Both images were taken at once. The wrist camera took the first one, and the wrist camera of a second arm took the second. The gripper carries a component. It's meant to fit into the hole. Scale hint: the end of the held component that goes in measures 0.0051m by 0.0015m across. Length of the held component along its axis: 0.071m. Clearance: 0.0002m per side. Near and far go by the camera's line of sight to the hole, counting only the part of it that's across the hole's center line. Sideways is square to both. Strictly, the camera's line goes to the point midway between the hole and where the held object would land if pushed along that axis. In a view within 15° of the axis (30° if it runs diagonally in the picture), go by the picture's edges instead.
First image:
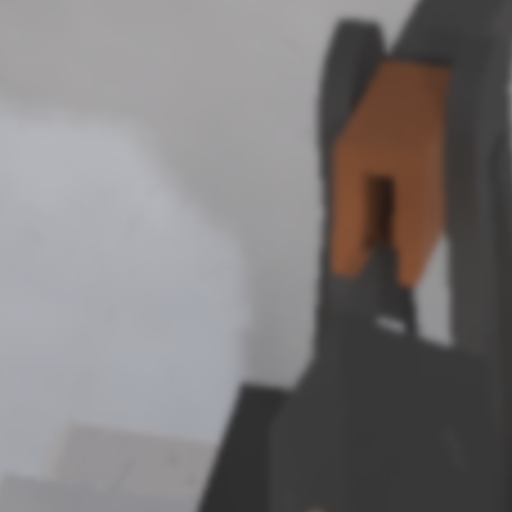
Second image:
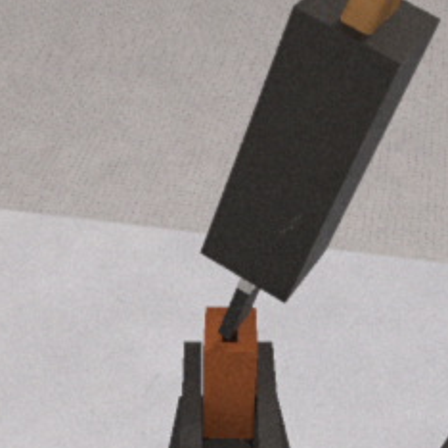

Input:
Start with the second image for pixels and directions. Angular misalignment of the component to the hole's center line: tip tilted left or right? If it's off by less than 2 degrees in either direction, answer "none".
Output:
Left
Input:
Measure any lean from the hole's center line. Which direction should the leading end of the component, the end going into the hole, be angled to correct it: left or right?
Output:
right
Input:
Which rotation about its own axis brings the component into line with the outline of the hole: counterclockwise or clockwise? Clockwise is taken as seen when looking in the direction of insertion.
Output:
Counterclockwise
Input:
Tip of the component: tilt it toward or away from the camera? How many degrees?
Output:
Toward, 13°
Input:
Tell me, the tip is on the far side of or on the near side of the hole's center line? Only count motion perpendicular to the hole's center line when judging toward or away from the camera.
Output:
Near side
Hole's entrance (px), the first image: [378, 215]
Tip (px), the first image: [371, 269]
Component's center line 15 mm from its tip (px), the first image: [378, 434]
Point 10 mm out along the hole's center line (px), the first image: [341, 289]
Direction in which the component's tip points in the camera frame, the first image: [-0.02, -0.82, 0.57]
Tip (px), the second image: [232, 324]
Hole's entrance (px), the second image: [230, 328]
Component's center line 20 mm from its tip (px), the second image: [292, 189]
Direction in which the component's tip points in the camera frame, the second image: [-0.27, 0.66, 0.70]
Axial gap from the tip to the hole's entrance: 2 mm
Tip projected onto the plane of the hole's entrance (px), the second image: [232, 341]
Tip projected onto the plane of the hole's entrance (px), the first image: [379, 253]
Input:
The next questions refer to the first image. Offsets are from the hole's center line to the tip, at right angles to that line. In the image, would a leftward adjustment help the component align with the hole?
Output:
Yes
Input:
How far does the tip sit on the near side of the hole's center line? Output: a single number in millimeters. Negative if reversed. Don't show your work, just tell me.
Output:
-3
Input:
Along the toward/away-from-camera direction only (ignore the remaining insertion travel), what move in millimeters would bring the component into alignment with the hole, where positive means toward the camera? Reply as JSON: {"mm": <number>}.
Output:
{"mm": 3}
